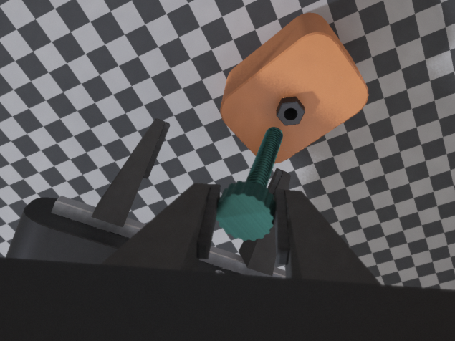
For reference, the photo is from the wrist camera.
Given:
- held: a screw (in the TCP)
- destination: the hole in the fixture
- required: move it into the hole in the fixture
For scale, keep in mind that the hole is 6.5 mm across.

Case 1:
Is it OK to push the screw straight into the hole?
Not yet. Swing the screw's back end 10° to the right, pivoting on its tip. Shift the screw 6.9 mm to the right and 21.4 mm away from the viewer. Then guide it straight in.
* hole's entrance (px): (290, 114)
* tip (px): (274, 134)
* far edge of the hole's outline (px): (291, 120)
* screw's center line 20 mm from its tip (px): (262, 166)
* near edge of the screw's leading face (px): (273, 126)
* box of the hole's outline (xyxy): [283, 107, 297, 120]
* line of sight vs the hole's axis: 26°
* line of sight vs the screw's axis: 29°
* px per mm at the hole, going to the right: 2.1
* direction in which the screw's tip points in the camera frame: [0.21, -0.53, 0.82]
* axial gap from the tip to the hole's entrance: 59.0 mm
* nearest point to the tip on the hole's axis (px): (298, 186)
